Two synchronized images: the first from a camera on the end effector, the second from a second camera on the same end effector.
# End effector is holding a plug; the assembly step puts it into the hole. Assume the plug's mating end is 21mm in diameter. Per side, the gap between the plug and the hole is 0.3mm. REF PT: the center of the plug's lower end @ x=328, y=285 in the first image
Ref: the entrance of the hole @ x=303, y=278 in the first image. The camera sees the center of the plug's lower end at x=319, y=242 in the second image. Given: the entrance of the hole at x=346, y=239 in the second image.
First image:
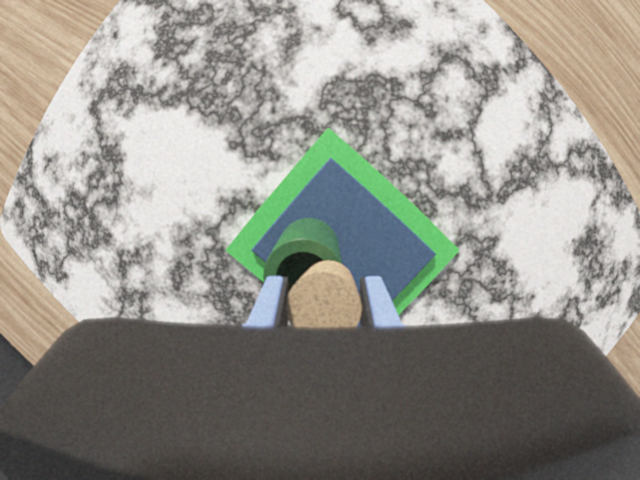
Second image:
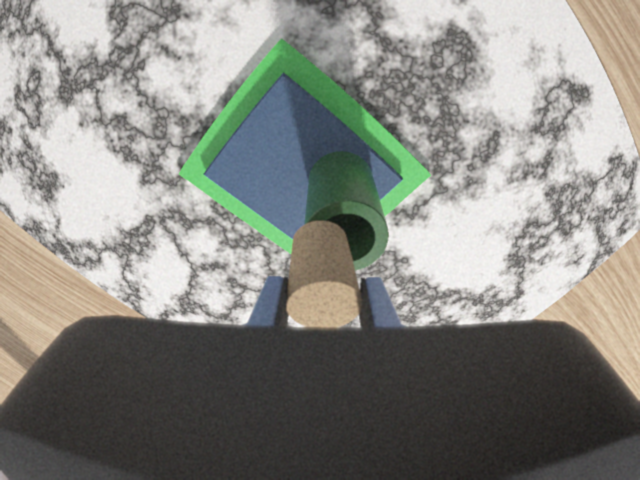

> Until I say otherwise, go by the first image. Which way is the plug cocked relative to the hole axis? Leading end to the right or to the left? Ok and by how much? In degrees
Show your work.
Leading end at x=328, y=285
20 mm back along its center line: x=325, y=300
If it were straight, that would be at x=329, y=306
The difference has a component of 4.5 px to the left
At about 3.12 px/mm, that's 4.5 / 3.12 = 1.4 mm
Its back end leans asin(1.4 / 20) = 4° that way, so its leading end points to the right
=> right, 4°

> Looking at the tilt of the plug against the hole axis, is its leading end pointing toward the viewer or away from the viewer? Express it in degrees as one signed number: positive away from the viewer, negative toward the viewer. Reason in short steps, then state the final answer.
If it were straight, the plug would be seen about 20° from end-on
It's seen about 14° from end-on
Its back end leans 20 - 14 = 6° toward the viewer, so its leading end points away from the viewer
=> 6

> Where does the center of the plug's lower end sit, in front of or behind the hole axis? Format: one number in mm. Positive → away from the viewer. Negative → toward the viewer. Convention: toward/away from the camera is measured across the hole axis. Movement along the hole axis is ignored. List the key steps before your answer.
The first image: leading end at x=328, y=285, hole at x=303, y=278
The second image: leading end at x=319, y=242, hole at x=346, y=239
Let g be the gap along the axis, d the offset away from the first image's camera, and s the offset to the right in the first image
s ≈ 9.8 mm
In the first image it looks 1.0 mm out along the axis: 0.33 g + 0.94 d - 0.1 s = 1.0
In the second image it looks 0.4 mm out along the axis: 0.56 g - 0.81 d - 0.16 s = 0.4
Solving: g = 4.4 mm, d = 0.6 mm
=> 0.6
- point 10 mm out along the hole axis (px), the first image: x=301, y=287
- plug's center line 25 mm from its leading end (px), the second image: x=323, y=296
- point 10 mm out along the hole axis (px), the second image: x=347, y=255
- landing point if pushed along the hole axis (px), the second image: x=319, y=235
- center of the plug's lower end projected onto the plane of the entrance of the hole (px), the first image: x=328, y=281
